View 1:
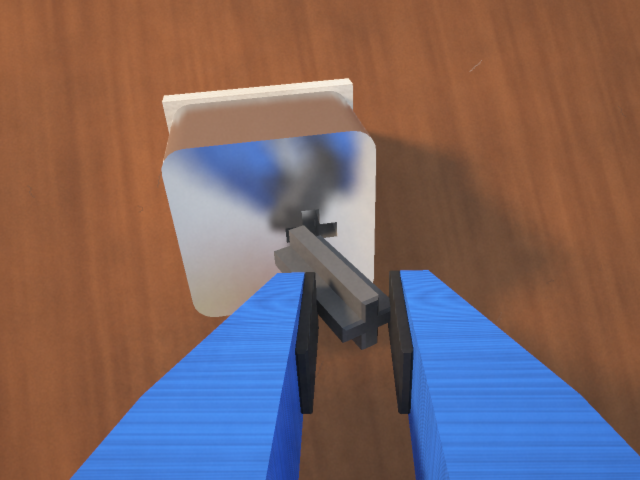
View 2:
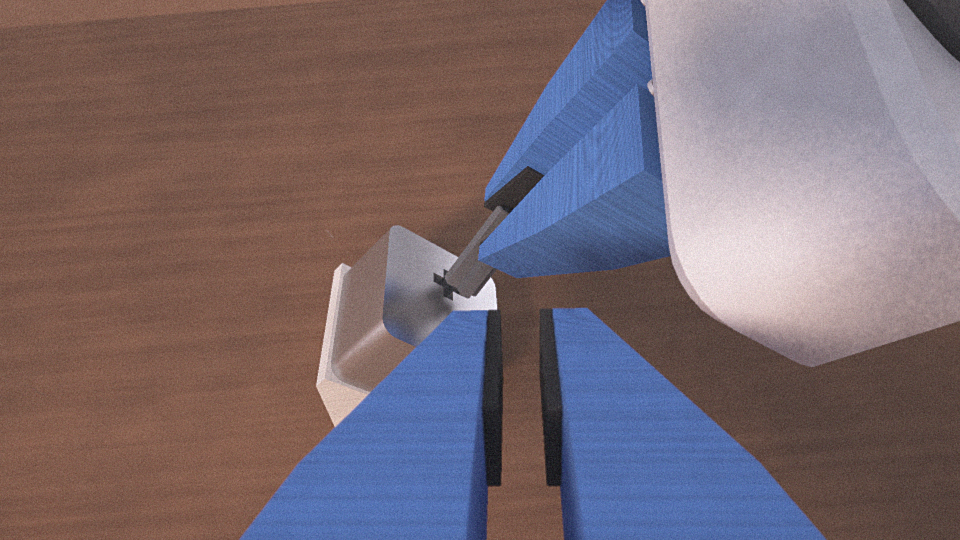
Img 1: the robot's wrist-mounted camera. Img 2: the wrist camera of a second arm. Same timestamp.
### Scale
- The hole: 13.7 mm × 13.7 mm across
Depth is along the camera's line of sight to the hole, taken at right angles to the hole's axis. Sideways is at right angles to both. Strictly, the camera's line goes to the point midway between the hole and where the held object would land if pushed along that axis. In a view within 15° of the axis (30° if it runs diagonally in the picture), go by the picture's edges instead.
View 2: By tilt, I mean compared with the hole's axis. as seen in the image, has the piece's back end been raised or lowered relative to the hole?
it's been raised.

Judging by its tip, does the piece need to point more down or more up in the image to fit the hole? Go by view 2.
up

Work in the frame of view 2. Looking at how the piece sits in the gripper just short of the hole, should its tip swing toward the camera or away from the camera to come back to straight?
Its tip should swing 16° away from the camera.

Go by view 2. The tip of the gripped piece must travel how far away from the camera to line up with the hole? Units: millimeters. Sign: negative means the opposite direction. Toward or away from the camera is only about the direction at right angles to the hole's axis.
3

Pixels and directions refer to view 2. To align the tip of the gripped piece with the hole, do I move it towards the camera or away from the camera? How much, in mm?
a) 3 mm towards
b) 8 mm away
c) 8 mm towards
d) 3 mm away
d
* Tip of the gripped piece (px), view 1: [297, 248]
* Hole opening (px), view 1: [311, 232]
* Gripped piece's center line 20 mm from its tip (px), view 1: [337, 290]
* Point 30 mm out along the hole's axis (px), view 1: [332, 305]
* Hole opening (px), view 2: [448, 284]
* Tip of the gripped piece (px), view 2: [459, 287]
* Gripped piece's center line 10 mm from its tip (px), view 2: [475, 266]
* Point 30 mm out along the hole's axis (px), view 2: [501, 239]
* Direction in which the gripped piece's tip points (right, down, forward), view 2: [-0.59, 0.76, 0.28]
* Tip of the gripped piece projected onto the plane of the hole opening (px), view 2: [450, 295]
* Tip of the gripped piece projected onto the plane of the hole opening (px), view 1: [294, 237]
